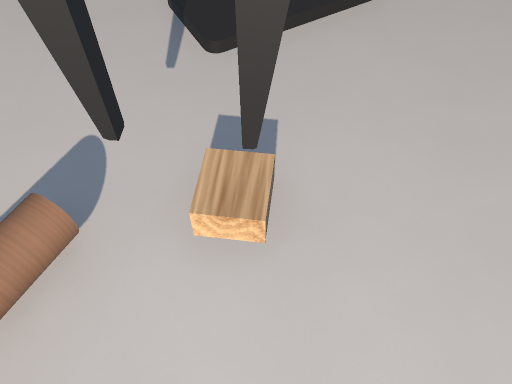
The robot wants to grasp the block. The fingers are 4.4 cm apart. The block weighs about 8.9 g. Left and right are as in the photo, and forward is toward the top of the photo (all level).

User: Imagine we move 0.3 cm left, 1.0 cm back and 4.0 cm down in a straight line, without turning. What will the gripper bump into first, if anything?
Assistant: The block
